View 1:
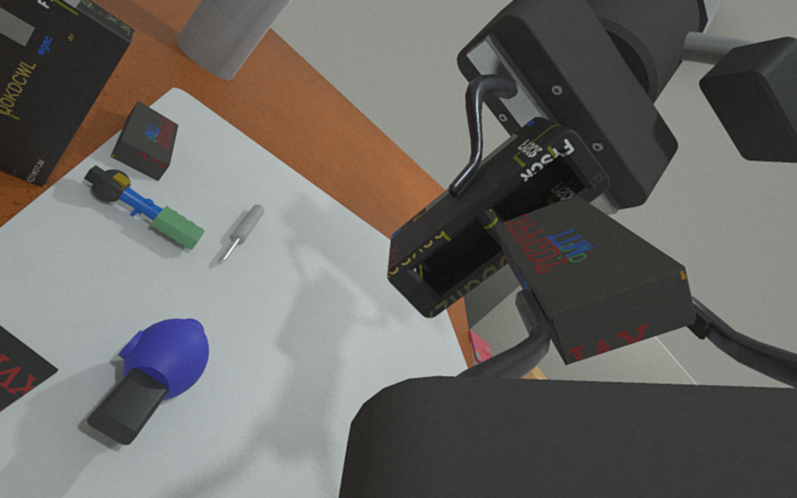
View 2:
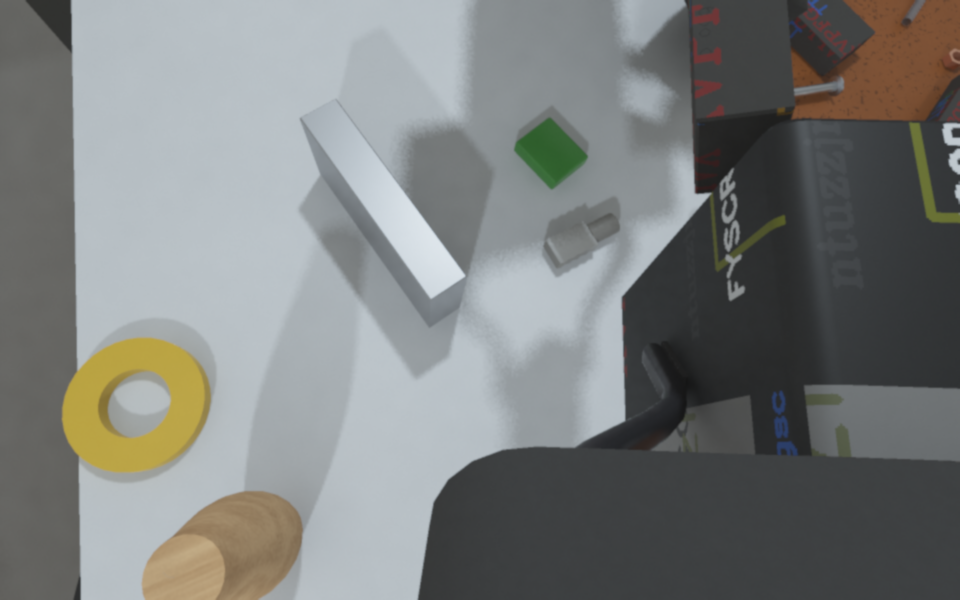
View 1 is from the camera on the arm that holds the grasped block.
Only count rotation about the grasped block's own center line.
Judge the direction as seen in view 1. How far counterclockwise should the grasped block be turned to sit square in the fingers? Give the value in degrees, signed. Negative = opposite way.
-24
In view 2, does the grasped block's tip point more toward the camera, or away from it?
Toward
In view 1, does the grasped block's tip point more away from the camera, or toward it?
Away
